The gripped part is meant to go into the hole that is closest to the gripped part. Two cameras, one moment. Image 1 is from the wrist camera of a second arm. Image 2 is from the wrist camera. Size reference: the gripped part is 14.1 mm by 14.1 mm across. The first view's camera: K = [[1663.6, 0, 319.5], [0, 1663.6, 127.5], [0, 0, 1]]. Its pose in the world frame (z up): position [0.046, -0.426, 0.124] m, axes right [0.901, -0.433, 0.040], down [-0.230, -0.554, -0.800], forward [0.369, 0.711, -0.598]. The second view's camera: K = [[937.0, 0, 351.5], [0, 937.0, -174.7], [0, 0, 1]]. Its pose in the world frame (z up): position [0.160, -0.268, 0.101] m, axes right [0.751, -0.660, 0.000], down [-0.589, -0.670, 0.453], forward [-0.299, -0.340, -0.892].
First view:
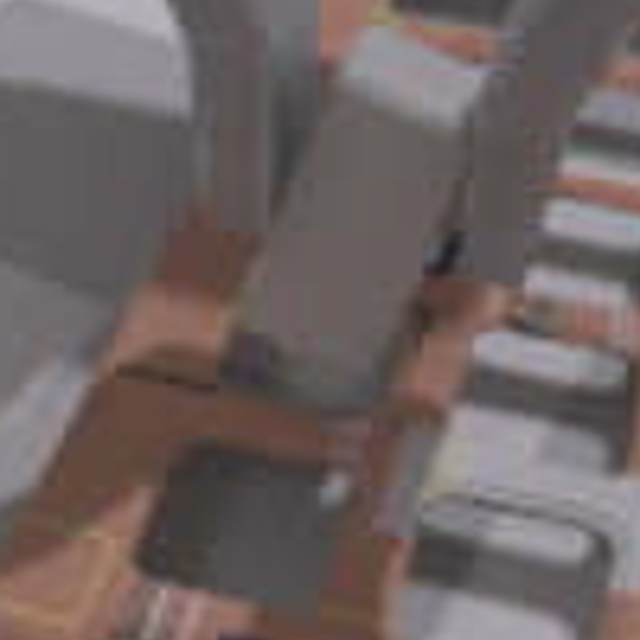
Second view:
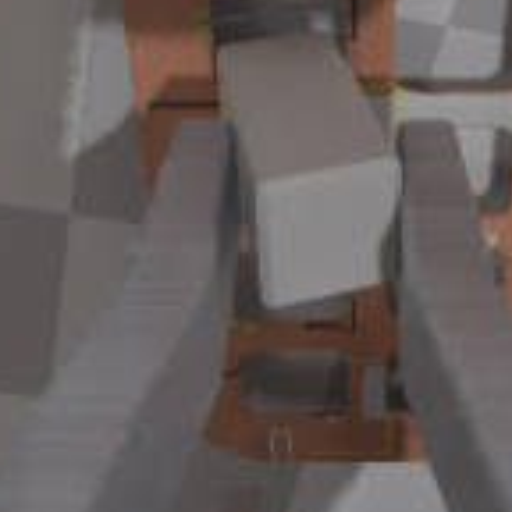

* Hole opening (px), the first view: (318, 339)
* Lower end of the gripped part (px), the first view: (312, 321)
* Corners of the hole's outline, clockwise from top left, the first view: (261, 266), (422, 301), (381, 420), (208, 379)
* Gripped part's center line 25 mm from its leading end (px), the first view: (410, 107)
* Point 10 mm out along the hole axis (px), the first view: (322, 263)
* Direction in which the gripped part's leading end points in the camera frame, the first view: [-0.35, 0.81, 0.46]
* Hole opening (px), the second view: (278, 46)
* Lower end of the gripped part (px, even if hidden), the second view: (275, 85)
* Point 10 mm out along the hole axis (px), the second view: (272, 103)
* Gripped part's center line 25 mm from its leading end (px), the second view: (325, 215)
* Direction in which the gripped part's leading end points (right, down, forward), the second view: [-0.27, -0.25, 0.93]
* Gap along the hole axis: 4.5 mm
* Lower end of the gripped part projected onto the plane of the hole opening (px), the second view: (278, 60)
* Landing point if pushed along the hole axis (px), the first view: (311, 354)
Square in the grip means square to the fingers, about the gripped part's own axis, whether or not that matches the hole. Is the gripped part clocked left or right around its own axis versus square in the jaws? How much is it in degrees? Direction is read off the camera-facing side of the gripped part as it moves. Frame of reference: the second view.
Left, 2°
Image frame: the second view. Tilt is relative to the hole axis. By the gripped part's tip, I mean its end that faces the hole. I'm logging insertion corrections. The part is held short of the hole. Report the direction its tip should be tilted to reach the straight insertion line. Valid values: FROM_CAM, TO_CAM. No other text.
TO_CAM
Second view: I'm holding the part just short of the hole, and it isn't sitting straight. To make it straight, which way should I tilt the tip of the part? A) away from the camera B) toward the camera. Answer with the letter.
B
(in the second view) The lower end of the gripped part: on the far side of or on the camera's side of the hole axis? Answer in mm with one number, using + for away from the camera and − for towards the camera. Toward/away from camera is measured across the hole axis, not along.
2.3
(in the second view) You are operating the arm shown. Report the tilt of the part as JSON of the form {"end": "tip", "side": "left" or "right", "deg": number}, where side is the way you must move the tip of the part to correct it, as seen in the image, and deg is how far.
{"end": "tip", "side": "right", "deg": 14}
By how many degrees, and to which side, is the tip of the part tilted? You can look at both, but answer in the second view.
14° to the left
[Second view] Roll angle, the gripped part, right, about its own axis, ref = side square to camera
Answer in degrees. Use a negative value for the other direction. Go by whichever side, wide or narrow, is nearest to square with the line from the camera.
15
